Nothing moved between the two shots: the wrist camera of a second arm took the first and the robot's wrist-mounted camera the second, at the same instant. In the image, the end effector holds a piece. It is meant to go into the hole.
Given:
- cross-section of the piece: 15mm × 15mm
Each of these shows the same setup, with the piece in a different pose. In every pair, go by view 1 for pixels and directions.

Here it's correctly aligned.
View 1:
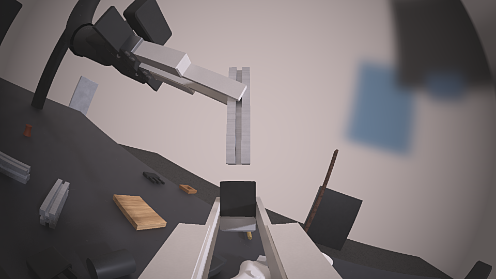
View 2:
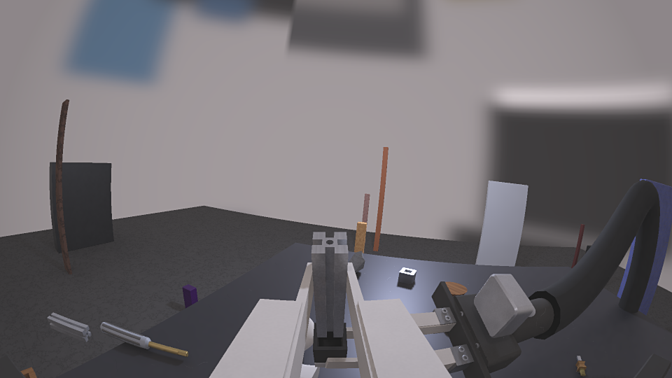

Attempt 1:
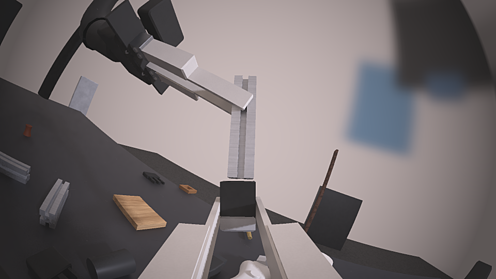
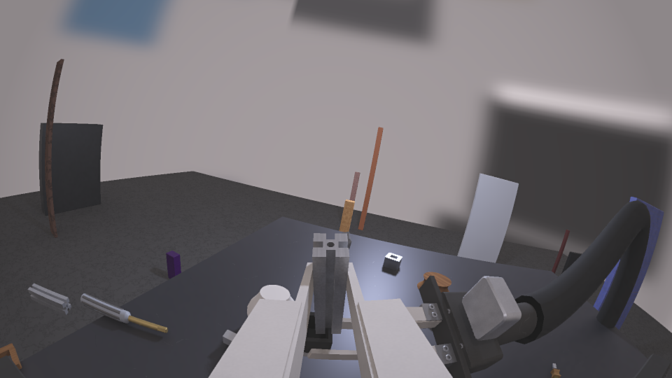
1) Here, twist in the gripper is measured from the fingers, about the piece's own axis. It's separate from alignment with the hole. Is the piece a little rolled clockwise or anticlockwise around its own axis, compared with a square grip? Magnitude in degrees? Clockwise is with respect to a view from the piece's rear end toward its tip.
Anticlockwise, 1°

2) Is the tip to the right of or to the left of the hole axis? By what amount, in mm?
Right, 1.4 mm

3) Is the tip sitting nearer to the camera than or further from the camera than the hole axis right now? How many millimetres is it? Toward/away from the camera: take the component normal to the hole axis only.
Nearer, 7.8 mm

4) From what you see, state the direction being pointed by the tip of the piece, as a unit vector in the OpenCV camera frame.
[-0.04, 0.96, -0.27]

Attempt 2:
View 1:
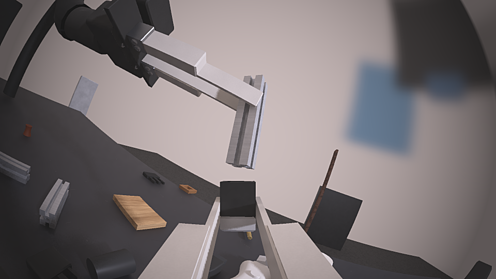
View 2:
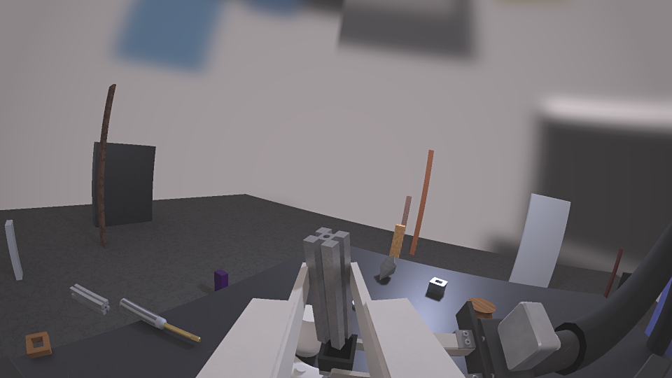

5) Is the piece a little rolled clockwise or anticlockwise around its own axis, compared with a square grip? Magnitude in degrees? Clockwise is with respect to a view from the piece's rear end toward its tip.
Clockwise, 32°

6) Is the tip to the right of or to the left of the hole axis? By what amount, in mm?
Right, 1.2 mm

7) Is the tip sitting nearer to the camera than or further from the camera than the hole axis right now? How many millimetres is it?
Further, 2.1 mm

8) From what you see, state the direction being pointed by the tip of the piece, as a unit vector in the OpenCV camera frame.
[-0.18, 0.94, -0.29]

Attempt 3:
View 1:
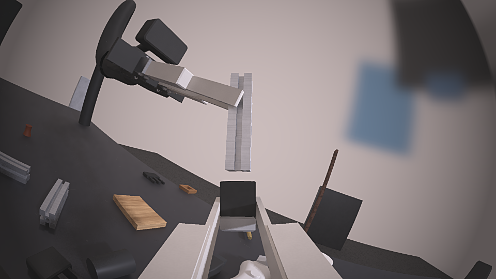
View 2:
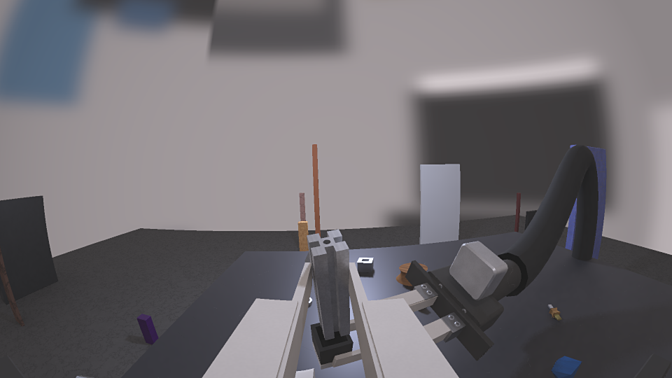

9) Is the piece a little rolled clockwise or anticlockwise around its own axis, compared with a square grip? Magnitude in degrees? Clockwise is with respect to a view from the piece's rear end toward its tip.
Anticlockwise, 15°

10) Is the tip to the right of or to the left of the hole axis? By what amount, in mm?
Left, 0.1 mm

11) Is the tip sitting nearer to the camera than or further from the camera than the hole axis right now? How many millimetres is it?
Nearer, 1.9 mm

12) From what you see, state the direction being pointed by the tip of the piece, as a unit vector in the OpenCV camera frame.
[-0.03, 0.97, -0.25]
